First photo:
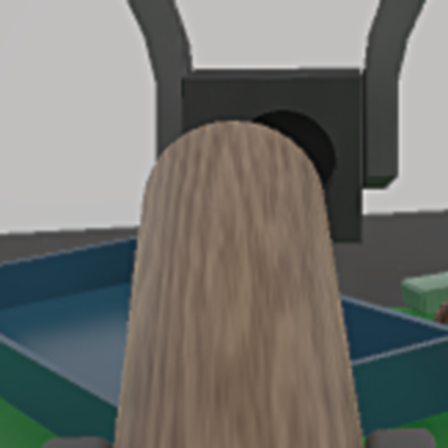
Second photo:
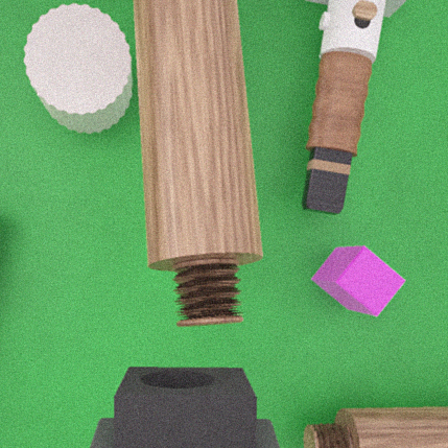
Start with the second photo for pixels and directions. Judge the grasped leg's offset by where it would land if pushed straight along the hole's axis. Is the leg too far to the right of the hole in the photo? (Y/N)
Y
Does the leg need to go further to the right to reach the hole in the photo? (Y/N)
N
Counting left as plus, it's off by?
-7.2 mm
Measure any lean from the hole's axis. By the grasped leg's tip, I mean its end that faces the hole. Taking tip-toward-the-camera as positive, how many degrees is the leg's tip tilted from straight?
9 degrees
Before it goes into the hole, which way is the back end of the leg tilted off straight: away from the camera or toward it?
The back end is tilted 9° away from the camera.
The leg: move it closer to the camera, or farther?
Closer
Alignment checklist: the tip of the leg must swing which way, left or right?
left
